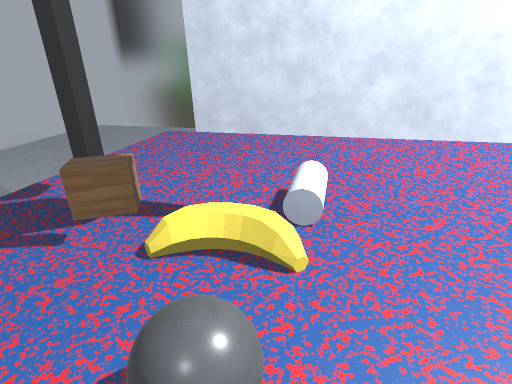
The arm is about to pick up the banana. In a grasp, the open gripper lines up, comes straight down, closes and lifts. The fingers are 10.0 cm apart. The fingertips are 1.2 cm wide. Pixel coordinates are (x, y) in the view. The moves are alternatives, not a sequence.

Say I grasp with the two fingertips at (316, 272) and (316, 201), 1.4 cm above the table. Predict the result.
A finger hits the plastic rod on the way in.

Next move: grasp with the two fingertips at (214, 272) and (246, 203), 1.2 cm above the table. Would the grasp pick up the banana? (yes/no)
yes
